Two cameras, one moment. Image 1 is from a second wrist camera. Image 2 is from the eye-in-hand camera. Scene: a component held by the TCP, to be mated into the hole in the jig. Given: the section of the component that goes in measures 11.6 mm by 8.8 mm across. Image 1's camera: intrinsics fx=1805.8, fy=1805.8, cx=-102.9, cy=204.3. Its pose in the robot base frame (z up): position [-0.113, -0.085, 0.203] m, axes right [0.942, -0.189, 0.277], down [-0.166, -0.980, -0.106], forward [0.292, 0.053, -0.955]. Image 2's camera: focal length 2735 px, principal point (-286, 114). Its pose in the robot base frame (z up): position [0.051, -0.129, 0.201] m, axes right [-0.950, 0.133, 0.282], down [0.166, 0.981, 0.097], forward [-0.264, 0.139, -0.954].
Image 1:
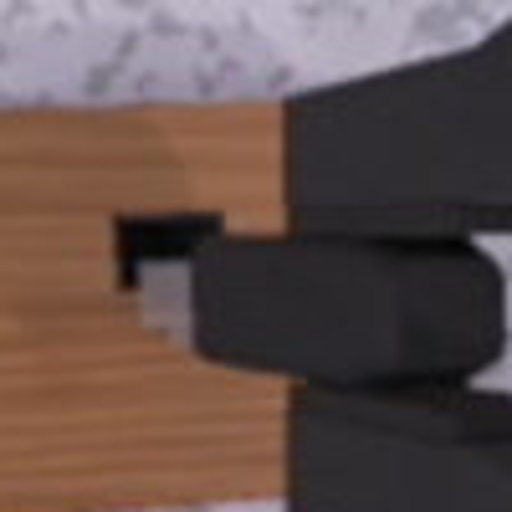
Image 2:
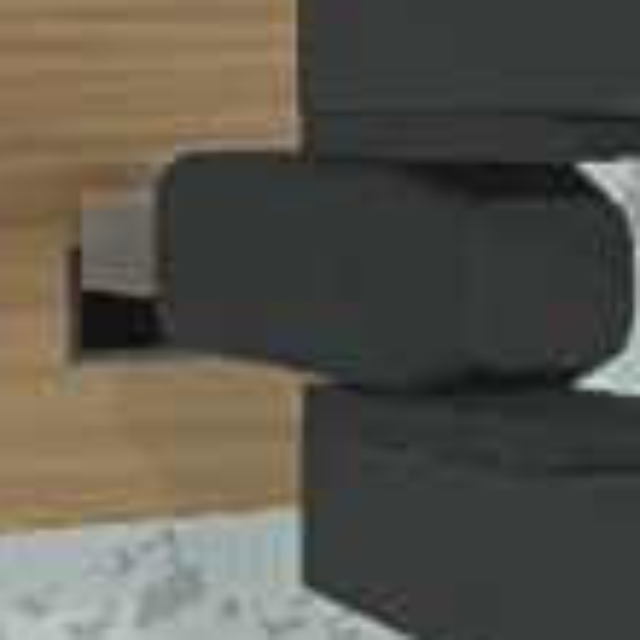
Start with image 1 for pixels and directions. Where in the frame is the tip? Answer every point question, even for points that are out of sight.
(189, 294)

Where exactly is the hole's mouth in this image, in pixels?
(171, 250)

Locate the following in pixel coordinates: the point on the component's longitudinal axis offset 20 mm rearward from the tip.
(280, 300)

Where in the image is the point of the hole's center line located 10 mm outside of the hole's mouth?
(212, 242)

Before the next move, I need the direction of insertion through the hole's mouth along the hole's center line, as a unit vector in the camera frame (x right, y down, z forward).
[-0.28, 0.11, 0.95]

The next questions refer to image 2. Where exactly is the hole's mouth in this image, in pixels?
(155, 300)

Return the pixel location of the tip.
(154, 237)

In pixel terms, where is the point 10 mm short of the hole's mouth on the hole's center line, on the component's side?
(219, 324)

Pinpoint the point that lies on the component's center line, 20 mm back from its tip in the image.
(291, 253)

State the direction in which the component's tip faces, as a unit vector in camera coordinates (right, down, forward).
[-0.28, -0.01, 0.96]

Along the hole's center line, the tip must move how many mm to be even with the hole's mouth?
2 mm

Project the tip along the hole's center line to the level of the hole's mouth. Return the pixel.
(143, 233)

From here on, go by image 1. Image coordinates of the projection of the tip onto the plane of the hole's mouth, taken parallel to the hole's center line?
(182, 295)

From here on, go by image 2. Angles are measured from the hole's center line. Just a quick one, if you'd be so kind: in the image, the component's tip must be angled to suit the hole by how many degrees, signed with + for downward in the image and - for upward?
-5°

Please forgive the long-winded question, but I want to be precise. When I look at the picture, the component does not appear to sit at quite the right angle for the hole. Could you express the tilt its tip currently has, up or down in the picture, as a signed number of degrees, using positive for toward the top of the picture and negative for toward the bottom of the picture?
-5°

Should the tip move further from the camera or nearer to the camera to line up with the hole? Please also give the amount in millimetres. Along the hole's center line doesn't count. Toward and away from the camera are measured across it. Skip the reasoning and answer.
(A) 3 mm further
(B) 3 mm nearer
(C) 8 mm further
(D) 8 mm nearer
A

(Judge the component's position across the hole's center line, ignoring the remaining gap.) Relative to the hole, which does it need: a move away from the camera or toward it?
away

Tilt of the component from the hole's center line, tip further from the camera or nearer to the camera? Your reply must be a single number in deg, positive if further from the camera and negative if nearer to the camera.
2

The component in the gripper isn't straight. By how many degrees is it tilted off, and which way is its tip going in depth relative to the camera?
2°, tip away from the camera
